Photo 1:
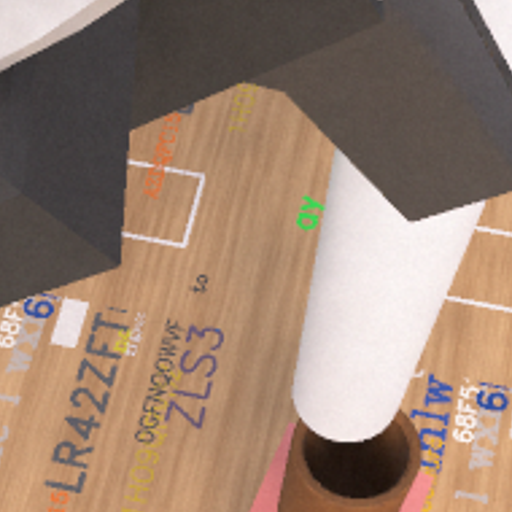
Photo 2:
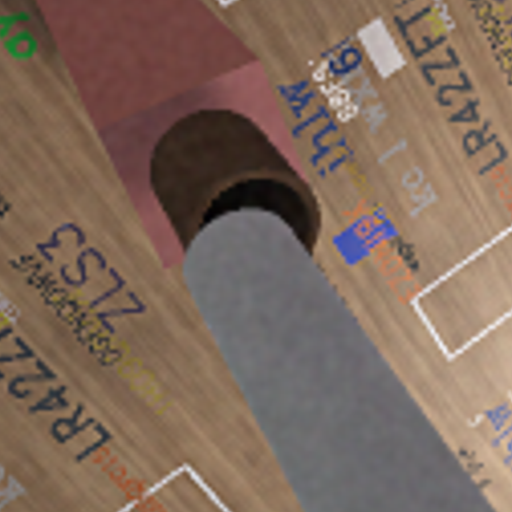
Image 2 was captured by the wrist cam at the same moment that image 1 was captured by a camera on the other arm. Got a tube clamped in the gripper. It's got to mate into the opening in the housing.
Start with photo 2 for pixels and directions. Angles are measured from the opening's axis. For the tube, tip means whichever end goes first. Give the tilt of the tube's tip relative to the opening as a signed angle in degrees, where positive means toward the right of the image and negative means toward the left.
-2°
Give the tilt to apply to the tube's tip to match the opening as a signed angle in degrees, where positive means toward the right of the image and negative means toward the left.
+2°
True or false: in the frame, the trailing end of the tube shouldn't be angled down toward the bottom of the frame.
True
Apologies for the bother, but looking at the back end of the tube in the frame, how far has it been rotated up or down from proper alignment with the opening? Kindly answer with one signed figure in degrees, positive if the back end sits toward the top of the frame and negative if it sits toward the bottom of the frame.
-4°
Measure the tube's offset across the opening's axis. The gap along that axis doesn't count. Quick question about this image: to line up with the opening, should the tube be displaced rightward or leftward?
It should be displaced rightward.
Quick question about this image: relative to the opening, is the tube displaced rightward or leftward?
It's displaced leftward.
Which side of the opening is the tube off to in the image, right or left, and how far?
Left, 5.3 mm
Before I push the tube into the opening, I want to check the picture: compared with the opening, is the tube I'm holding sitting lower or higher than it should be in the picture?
higher
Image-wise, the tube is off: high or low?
High
